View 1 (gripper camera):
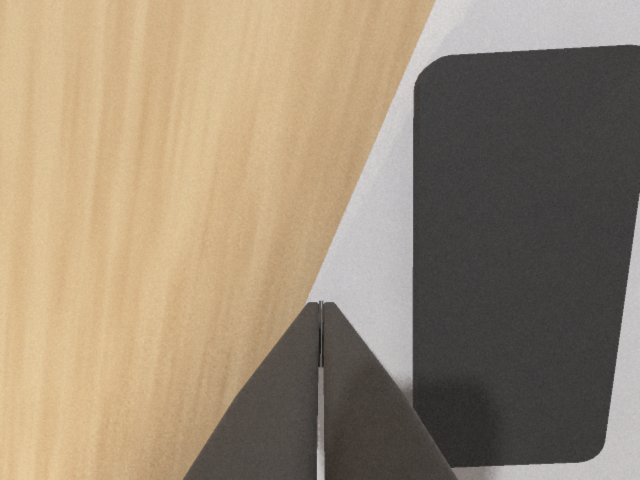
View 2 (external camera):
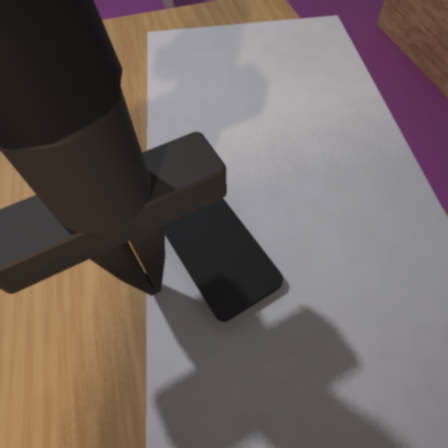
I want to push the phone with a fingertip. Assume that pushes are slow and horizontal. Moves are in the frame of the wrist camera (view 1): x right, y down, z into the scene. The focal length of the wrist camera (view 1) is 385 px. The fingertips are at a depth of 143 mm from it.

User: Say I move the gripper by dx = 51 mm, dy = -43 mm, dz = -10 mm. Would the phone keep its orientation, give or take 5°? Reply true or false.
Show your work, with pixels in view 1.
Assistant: The push goes from (321, 321) to (470, 203).
In view 1, it goes mostly right.
The center of mass is at (516, 280).
The push's line passes above the center of mass.
Pushing right, above the center of mass, turns it clockwise.
Answer: false
